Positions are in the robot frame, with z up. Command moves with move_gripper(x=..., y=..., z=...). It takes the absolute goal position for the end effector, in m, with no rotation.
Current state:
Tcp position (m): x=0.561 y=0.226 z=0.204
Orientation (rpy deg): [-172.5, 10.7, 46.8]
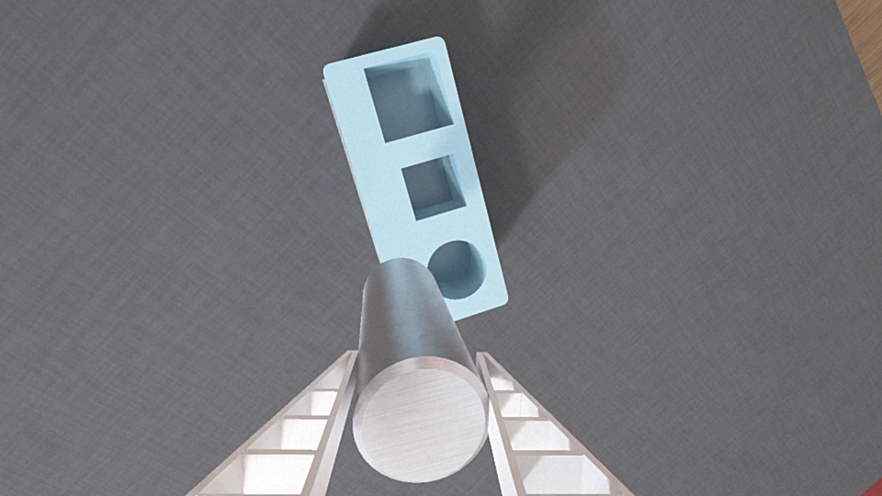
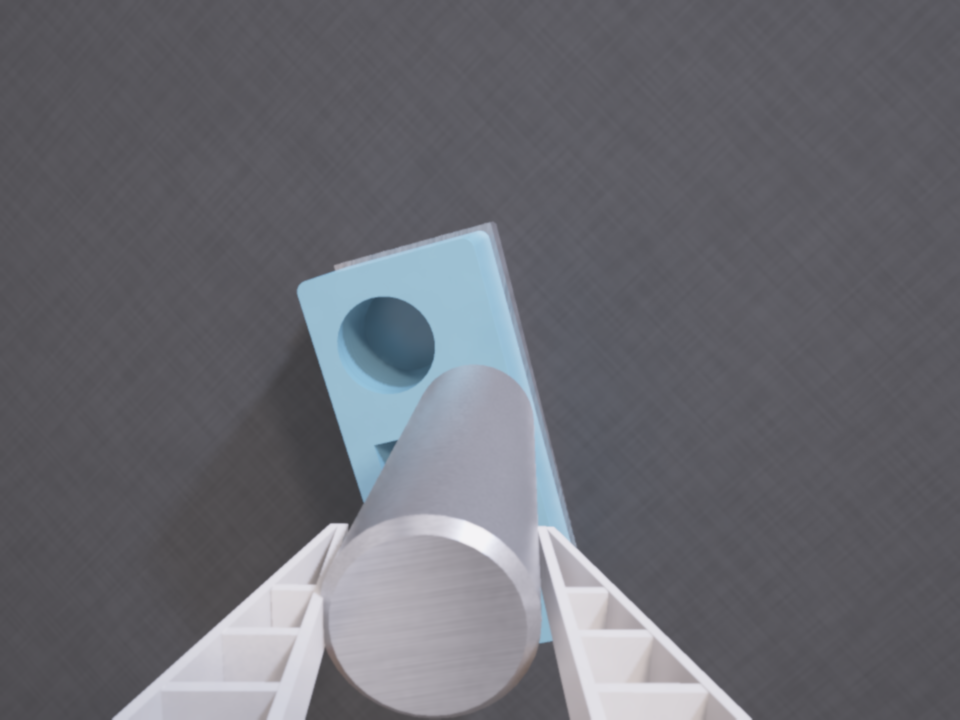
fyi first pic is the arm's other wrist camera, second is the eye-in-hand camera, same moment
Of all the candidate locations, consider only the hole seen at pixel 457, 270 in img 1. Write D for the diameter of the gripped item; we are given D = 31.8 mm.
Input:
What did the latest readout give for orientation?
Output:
[-172.5, 10.7, 46.8]
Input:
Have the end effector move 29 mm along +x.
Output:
move_gripper(x=0.590, y=0.226, z=0.204)
